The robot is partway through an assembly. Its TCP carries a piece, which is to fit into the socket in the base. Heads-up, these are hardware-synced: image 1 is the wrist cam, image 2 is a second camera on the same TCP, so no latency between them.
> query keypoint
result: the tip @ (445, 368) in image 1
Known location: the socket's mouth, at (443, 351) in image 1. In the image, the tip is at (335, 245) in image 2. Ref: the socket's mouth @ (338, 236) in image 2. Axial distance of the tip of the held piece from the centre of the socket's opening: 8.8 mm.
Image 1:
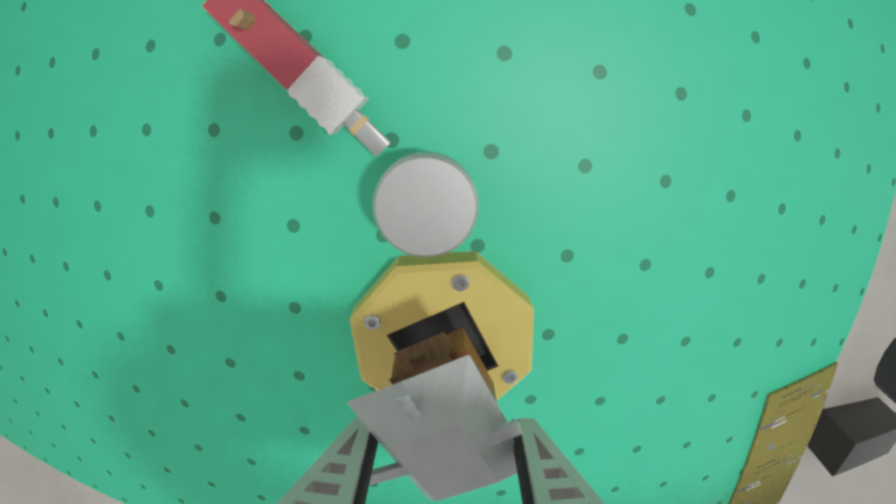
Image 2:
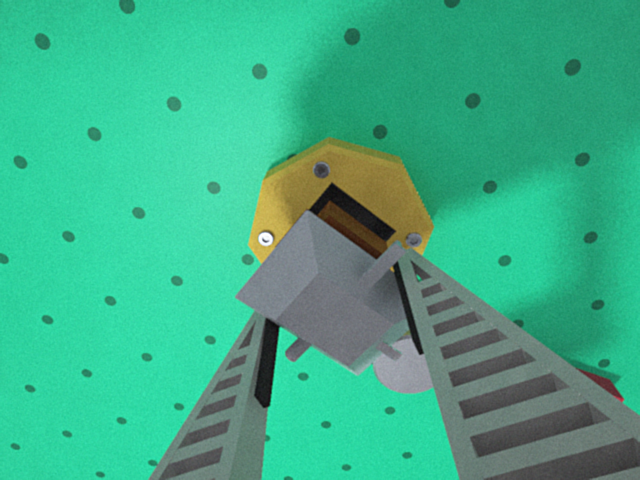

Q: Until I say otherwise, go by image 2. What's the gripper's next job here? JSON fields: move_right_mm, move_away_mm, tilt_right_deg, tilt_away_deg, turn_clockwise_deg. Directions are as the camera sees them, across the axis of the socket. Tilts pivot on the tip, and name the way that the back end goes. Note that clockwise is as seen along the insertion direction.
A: {"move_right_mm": 0.9, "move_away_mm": 0.7, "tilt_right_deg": 0, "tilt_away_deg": 0, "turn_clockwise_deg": 0}
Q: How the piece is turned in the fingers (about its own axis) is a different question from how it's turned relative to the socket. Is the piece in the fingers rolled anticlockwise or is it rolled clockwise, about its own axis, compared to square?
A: anticlockwise
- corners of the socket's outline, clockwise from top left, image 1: (389, 335), (462, 304), (496, 365), (426, 392)
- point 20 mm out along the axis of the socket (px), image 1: (443, 386)
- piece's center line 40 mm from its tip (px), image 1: (446, 455)
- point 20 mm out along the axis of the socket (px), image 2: (338, 263)
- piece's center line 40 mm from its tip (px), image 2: (334, 313)
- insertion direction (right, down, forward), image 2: [0.04, -0.44, 0.90]
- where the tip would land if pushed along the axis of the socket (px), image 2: (336, 235)
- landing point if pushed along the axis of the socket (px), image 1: (445, 353)
